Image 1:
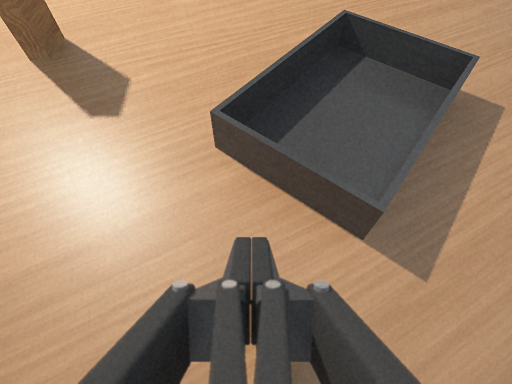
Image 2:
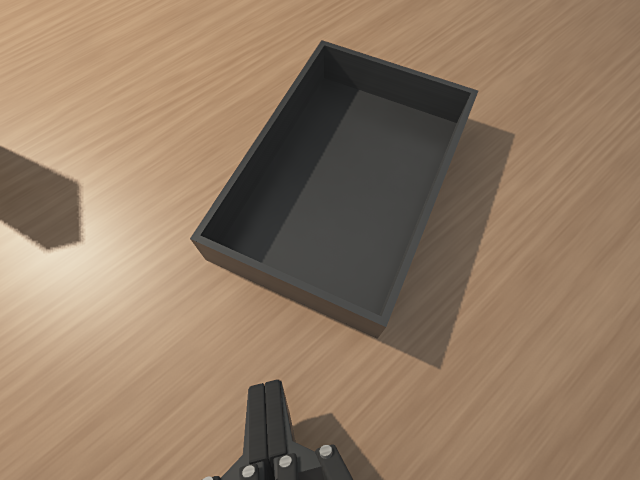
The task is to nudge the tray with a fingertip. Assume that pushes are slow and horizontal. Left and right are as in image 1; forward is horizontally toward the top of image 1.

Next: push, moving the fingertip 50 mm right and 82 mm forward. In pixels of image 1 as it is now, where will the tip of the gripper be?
[330, 137]

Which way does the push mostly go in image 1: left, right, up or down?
up

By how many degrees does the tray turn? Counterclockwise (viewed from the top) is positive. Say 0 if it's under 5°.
0
